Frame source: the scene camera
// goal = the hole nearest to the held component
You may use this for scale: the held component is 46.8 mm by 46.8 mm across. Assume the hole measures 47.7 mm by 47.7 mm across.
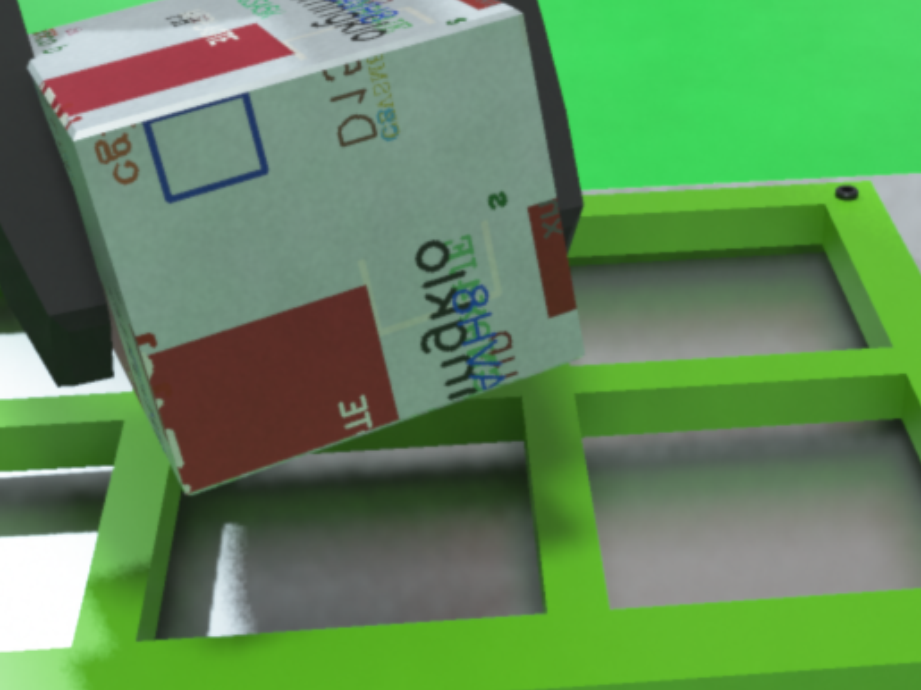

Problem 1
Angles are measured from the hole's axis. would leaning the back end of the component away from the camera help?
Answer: no

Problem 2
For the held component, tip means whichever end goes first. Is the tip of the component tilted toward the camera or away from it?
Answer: toward

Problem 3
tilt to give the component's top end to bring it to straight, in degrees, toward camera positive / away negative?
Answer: +6°

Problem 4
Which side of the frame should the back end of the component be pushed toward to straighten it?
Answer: Right

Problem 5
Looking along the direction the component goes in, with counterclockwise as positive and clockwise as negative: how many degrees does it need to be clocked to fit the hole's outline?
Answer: -19°
